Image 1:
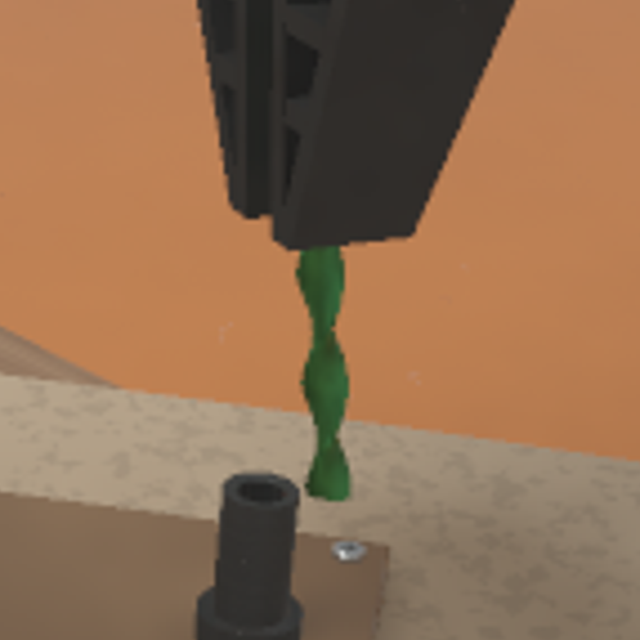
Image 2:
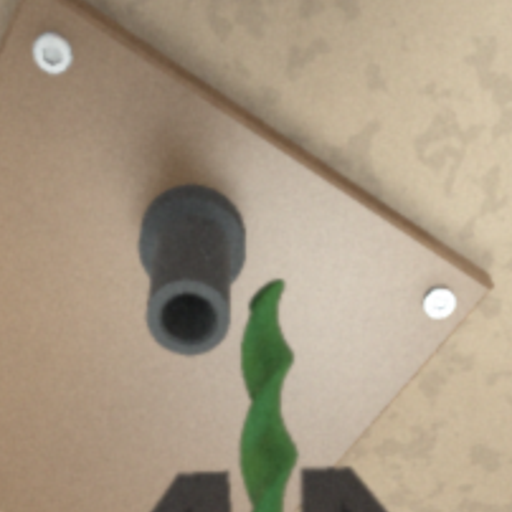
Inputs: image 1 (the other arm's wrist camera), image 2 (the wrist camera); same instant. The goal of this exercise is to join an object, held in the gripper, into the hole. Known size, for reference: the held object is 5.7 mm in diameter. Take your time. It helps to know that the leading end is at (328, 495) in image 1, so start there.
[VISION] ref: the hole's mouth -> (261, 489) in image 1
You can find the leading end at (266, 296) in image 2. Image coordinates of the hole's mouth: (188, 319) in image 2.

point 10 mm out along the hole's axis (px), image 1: (267, 417)
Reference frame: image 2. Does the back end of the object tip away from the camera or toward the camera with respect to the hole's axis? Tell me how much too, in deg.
away, 8°
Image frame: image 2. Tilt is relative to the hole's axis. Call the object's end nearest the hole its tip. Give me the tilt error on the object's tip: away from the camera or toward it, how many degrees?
Toward the camera, 8°
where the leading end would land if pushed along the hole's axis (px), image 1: (326, 517)
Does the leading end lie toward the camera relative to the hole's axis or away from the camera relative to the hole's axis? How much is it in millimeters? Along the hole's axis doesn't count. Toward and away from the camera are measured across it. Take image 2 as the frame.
toward, 5 mm
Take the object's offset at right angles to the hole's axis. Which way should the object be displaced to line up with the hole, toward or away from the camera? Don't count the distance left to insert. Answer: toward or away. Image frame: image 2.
away
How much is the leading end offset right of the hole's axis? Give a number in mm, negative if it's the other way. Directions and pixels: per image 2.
9
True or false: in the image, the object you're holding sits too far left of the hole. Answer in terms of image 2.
False
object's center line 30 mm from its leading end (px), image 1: (320, 269)
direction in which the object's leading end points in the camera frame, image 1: [0.10, 0.80, 0.59]
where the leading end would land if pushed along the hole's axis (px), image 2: (266, 282)
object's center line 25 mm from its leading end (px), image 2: (268, 457)
